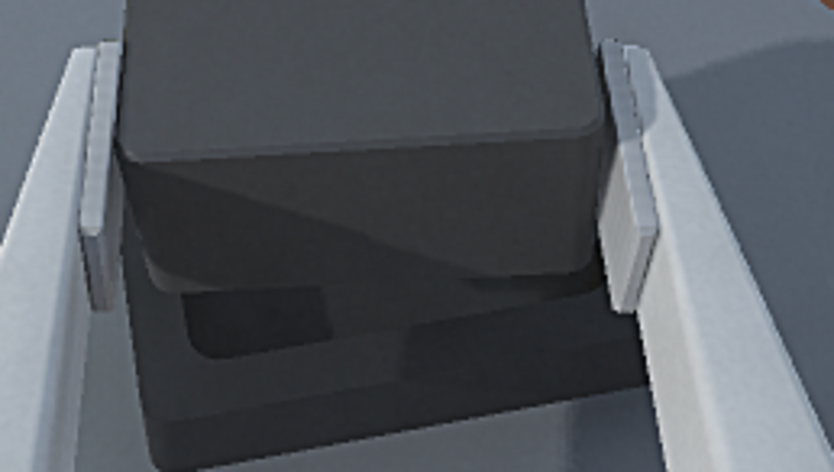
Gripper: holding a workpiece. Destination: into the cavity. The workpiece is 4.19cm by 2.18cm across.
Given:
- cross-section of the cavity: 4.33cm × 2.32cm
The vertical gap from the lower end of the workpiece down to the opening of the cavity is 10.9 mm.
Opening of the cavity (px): (381, 231)
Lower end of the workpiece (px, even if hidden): (366, 190)
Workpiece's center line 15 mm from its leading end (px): (357, 94)
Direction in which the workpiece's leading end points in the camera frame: [0.09, 0.70, 0.71]
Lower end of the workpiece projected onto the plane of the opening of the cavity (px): (364, 253)

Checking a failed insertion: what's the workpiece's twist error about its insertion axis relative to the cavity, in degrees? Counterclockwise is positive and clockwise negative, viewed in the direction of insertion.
-11°

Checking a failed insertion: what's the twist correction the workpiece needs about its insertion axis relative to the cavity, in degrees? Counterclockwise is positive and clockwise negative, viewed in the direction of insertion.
11°

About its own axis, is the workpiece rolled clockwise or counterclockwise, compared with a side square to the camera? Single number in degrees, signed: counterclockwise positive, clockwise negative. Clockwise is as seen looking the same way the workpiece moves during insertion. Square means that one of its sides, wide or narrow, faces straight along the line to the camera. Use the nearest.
-2

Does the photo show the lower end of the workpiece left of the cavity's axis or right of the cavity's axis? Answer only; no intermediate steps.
Left

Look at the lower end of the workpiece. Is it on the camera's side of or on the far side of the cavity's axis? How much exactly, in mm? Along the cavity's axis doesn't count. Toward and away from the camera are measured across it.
3 mm to the camera's side

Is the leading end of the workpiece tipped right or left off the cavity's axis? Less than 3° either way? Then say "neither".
Right

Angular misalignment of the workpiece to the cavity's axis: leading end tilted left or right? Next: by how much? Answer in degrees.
4° right

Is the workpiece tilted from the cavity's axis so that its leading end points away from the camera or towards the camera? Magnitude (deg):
1° away
